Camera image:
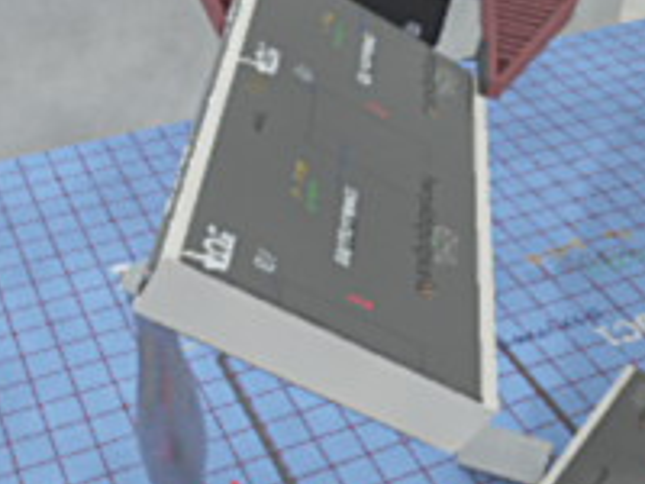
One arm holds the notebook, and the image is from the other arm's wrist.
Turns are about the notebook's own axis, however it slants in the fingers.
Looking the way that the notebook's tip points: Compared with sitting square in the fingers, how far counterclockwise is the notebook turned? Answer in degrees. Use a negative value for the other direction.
19
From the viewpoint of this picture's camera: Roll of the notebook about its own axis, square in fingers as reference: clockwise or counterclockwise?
clockwise
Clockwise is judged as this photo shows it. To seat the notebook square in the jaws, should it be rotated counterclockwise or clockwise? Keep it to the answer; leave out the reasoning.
counterclockwise
